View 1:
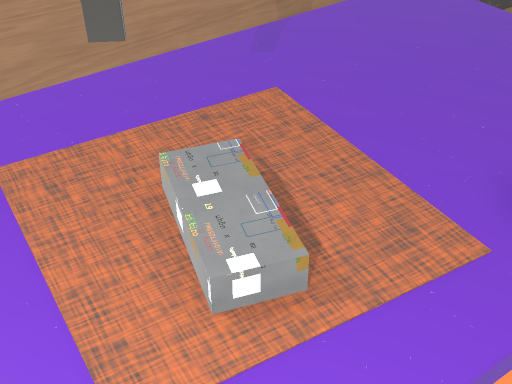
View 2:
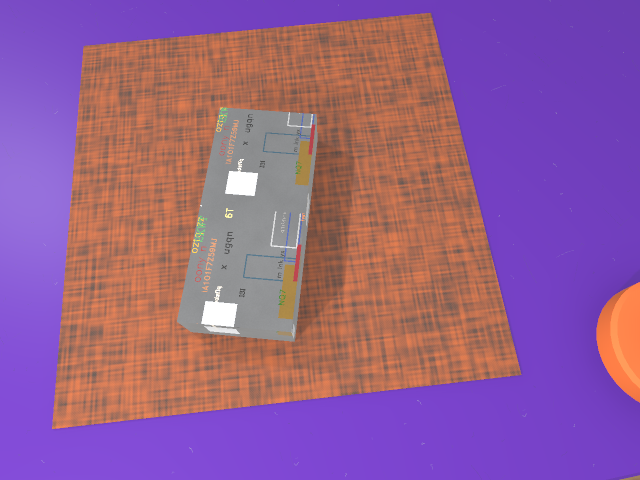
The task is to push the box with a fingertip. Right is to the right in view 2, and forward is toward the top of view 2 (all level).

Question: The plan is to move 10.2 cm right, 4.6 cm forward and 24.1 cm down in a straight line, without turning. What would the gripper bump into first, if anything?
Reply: The box
